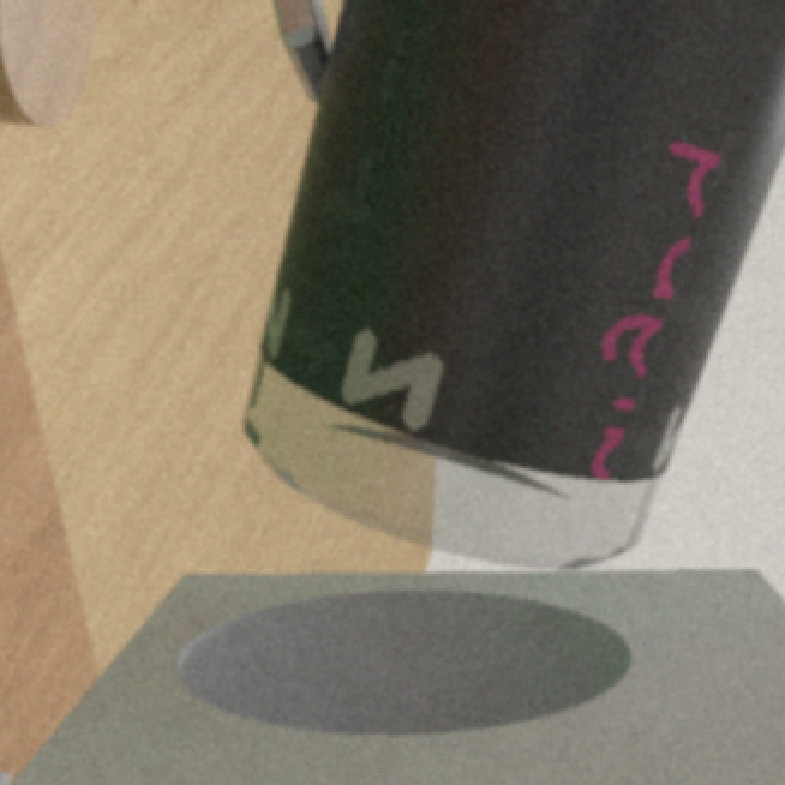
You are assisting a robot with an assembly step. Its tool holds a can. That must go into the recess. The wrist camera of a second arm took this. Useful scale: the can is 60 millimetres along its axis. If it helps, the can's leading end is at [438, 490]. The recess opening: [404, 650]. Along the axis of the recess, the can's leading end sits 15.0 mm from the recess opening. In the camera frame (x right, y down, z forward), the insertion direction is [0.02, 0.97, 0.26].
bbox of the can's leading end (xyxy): [258, 424, 613, 569]
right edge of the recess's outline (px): [628, 646]
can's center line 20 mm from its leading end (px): [500, 285]
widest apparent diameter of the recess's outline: 454 px
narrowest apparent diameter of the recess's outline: 144 px
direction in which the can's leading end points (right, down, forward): [-0.27, 0.90, 0.34]
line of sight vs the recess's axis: 72 degrees
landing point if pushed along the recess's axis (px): [440, 639]
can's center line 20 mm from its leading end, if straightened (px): [434, 275]
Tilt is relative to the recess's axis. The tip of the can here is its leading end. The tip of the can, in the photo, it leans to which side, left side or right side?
left
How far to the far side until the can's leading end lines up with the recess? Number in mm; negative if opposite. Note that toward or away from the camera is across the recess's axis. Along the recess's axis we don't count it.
-3.2
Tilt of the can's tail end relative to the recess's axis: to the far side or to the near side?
near side
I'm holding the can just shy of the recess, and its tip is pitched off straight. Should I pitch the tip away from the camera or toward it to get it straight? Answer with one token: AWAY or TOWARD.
TOWARD
